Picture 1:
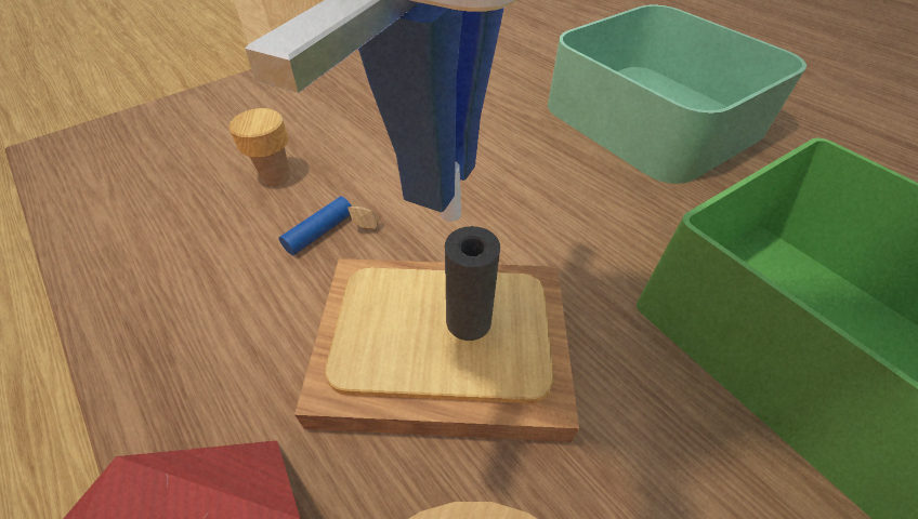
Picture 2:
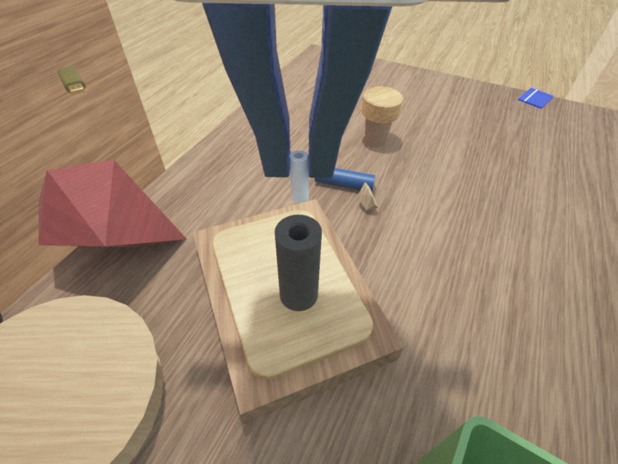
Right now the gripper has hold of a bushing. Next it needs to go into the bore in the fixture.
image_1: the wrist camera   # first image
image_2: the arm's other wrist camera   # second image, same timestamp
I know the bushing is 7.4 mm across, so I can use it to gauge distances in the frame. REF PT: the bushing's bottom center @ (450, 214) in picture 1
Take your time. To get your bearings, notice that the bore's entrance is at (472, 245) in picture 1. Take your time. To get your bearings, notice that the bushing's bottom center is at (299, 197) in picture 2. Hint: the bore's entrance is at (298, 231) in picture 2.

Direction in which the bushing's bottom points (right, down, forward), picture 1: [0.04, 0.65, 0.76]
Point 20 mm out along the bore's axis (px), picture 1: (474, 205)
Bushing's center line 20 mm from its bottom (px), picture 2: (298, 158)
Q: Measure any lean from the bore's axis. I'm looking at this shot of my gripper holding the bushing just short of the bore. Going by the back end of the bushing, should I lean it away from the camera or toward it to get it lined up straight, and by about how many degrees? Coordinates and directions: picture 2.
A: Toward the camera, 2°
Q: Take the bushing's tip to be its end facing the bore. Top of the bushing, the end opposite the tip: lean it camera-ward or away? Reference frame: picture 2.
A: Camera-ward
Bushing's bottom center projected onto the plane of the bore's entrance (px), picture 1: (451, 237)
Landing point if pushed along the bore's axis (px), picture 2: (300, 216)
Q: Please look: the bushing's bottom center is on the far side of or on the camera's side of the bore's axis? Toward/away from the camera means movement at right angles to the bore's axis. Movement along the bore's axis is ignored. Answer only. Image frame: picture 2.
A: Far side
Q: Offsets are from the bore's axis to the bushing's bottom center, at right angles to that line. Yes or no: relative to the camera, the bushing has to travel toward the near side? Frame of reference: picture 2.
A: Yes
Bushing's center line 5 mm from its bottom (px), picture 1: (450, 204)
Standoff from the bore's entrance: 12 mm
